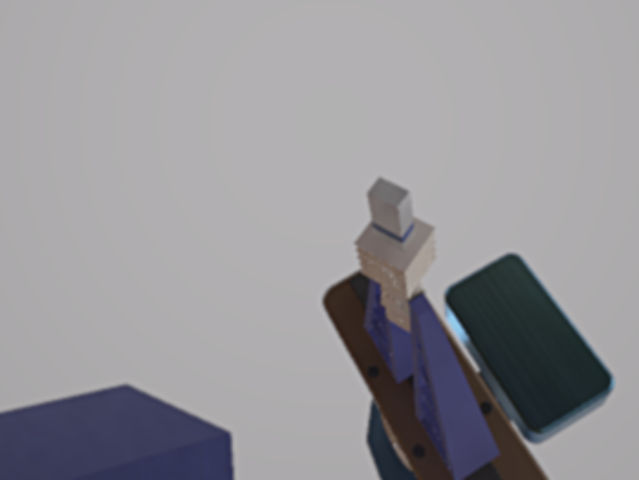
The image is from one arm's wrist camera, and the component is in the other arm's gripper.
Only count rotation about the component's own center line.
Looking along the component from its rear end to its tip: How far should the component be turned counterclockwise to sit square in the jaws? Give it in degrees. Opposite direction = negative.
+26.5
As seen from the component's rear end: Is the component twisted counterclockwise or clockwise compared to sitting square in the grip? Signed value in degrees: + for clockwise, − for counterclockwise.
+26.5
